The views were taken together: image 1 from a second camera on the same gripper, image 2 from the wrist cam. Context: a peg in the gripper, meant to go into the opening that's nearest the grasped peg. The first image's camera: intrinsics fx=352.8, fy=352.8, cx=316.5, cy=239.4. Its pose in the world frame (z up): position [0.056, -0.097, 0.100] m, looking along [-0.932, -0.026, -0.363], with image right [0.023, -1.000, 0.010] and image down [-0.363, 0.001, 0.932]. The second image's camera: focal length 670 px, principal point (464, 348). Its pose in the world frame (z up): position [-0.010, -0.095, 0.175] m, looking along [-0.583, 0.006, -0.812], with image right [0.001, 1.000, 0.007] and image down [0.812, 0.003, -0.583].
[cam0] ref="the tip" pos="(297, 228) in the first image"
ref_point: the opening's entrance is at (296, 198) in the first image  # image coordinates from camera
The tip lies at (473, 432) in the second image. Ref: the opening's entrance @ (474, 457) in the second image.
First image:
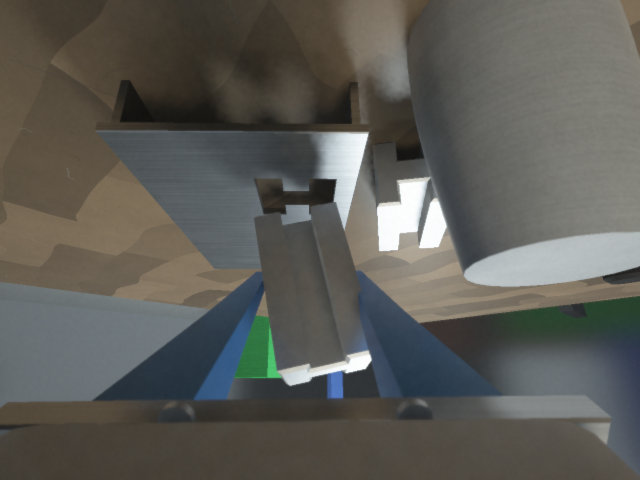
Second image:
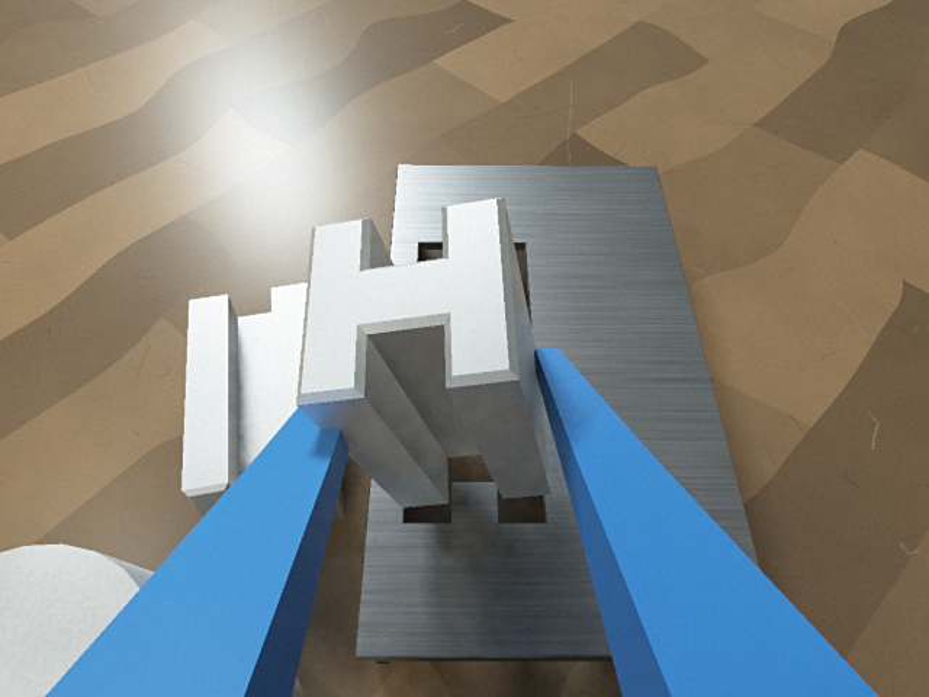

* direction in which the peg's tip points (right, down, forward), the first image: [-0.21, -0.86, 0.47]
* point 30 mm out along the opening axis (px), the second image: (476, 393)
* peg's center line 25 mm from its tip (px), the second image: (450, 386)
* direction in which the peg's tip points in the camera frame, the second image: [0.19, 0.46, 0.87]
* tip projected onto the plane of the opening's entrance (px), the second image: (472, 461)
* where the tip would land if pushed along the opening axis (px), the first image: (297, 197)
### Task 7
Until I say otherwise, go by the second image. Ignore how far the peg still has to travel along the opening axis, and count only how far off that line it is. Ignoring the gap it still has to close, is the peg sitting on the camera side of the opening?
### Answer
Yes
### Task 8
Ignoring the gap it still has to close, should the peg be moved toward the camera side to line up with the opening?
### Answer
No
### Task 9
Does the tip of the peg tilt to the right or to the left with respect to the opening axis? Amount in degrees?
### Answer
10.9° right
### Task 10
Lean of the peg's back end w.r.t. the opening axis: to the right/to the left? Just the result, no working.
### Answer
left
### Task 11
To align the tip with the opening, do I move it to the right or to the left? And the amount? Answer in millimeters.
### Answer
0 mm
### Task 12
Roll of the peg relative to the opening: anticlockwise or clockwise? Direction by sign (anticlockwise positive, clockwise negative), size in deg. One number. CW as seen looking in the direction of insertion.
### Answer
1.3
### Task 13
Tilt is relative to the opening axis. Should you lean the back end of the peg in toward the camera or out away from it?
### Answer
away
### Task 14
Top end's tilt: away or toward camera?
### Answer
toward
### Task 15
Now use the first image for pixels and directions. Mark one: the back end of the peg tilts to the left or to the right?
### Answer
right
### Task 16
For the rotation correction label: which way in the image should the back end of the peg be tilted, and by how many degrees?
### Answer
Left, 11.0°
